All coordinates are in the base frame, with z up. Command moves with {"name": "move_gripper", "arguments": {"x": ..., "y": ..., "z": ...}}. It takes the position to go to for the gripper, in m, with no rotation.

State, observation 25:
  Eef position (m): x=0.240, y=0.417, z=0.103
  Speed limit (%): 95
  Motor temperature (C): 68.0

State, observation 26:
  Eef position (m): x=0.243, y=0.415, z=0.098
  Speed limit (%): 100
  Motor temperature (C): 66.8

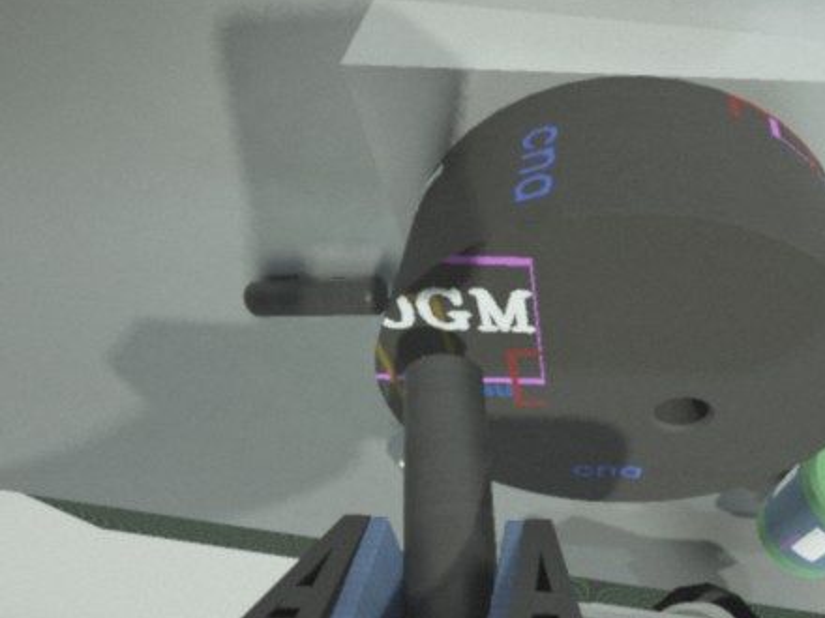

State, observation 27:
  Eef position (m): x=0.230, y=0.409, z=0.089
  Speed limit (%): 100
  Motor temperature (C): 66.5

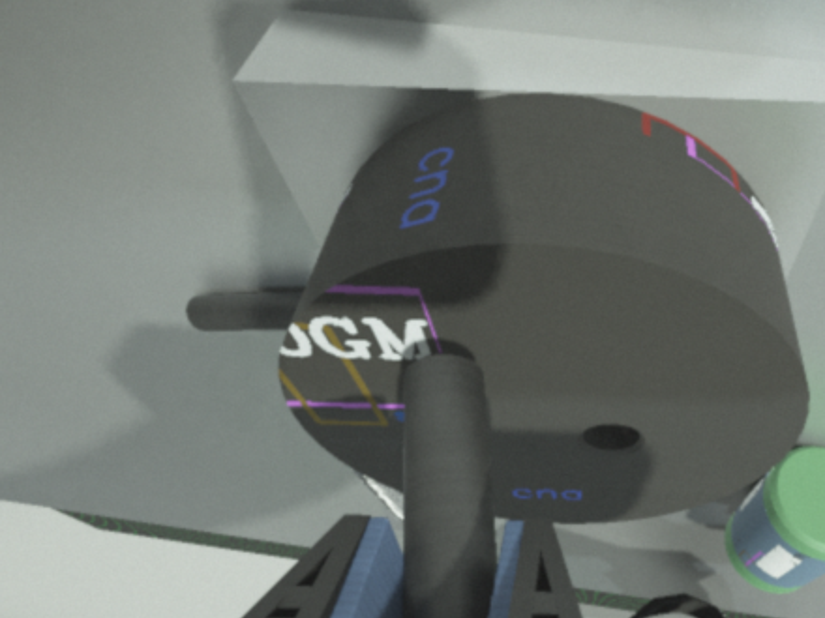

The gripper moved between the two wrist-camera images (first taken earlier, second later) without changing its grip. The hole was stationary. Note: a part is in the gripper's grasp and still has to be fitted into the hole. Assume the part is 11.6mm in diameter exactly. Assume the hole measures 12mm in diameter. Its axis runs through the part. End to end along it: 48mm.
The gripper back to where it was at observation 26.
{"name": "move_gripper", "arguments": {"x": 0.243, "y": 0.415, "z": 0.098}}
